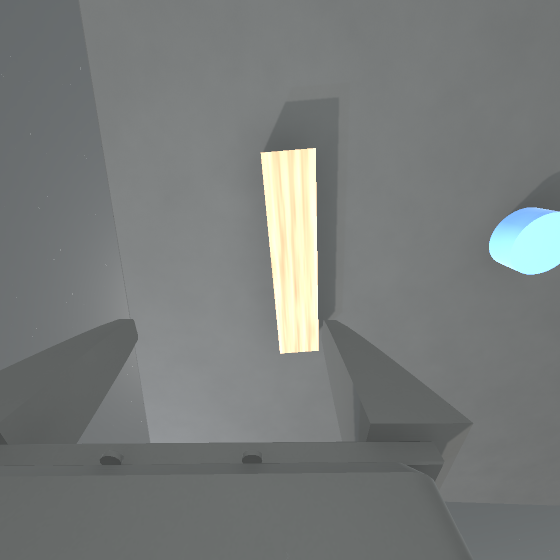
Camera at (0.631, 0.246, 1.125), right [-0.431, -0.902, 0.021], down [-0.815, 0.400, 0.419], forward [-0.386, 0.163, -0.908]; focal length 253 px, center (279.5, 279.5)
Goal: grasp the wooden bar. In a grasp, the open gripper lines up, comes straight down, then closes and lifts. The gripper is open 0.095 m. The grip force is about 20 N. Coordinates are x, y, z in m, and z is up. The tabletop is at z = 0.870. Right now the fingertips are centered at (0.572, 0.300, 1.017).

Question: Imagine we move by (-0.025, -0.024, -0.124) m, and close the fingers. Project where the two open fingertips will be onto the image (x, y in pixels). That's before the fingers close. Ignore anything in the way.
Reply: (235, 263) and (332, 264)

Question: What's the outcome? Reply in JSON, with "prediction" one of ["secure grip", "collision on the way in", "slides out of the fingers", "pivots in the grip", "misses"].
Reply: {"prediction": "secure grip"}

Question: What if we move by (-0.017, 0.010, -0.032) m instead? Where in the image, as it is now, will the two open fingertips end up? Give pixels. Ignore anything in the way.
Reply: (165, 324) and (309, 325)

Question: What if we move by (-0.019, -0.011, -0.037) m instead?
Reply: (195, 310) and (338, 311)

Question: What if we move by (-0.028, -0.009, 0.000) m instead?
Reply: (183, 360) and (356, 360)

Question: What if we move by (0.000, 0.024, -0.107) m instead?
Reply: (173, 268) and (277, 269)

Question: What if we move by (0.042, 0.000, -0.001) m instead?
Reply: (77, 257) and (288, 260)

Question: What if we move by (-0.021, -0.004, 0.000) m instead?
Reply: (166, 354) and (342, 354)

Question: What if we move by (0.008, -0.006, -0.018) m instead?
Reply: (151, 294) and (321, 296)

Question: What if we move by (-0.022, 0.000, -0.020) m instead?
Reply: (175, 335) and (329, 336)
